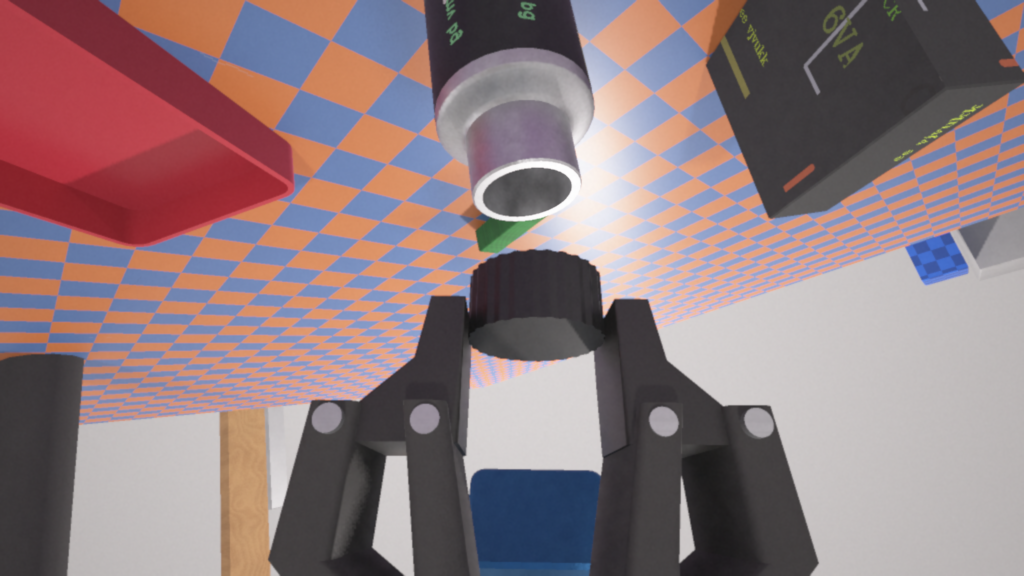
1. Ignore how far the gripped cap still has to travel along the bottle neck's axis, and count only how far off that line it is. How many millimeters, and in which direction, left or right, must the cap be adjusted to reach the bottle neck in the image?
1.4 mm, right

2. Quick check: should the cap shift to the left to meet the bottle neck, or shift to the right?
It should shift to the right.

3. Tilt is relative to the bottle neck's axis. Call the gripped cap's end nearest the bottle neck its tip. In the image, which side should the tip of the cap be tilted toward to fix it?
Left

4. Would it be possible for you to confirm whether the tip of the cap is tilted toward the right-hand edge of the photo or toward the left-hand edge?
It is tilted toward the right-hand edge.

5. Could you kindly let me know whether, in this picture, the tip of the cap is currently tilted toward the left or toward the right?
The tip is tilted toward the right.

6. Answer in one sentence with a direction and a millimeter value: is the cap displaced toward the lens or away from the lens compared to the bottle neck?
It is displaced 10.9 mm away from the lens.

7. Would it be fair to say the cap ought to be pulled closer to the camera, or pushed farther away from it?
pulled

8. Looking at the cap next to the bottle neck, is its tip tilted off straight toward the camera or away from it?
Its tip is tilted off away from the camera.
